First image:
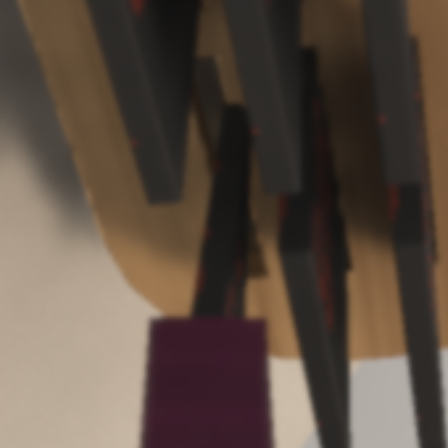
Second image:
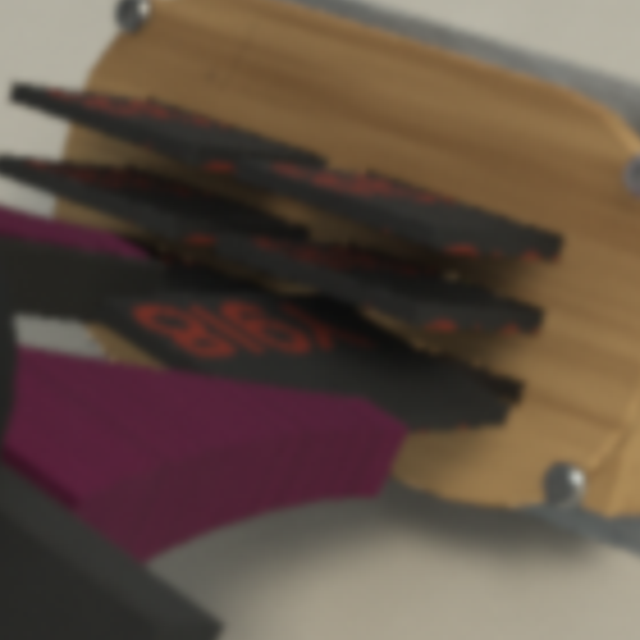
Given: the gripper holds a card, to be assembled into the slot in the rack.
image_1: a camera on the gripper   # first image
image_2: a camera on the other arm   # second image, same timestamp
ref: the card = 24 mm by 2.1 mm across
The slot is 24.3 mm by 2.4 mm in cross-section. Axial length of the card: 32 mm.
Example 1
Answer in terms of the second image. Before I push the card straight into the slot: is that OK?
Not yet. Swing the card's rear end 4 degrees toward the top of the picture, pivoting on its leading end. Roll it 11 degrees counterclockwise, as seen from its rear end. Move the card 1.6 mm to the far side. Then slide it straight in.
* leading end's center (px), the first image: [236, 214]
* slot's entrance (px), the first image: [227, 177]
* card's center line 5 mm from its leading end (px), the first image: [229, 262]
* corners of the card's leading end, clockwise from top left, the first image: [224, 100], [253, 102], [246, 311], [221, 308]
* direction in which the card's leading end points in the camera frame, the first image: [0.12, -0.73, 0.68]
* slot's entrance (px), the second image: [421, 359]
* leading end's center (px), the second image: [417, 357]
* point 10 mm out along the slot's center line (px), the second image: [356, 356]
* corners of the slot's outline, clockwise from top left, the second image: [327, 311], [524, 383], [517, 408], [321, 336]
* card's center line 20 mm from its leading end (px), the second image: [279, 365]
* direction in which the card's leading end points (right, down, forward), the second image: [0.48, 0.01, 0.88]
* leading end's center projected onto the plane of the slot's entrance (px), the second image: [434, 358]
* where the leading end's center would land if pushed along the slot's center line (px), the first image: [237, 189]
